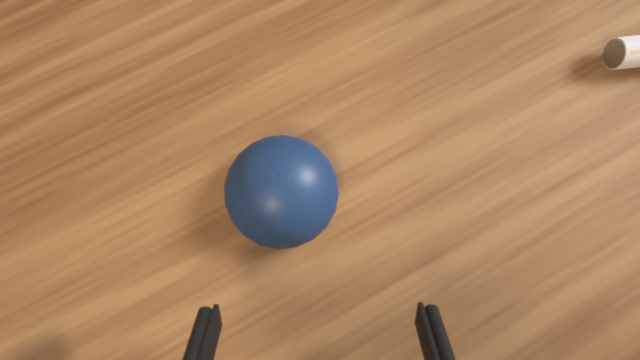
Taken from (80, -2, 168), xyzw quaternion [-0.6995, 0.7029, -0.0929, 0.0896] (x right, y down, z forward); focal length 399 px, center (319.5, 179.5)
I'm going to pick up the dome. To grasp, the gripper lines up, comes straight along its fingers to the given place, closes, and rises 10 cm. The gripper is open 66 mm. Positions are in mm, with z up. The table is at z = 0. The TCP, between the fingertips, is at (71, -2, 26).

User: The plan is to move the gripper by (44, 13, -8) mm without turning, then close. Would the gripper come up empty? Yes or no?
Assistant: Yes
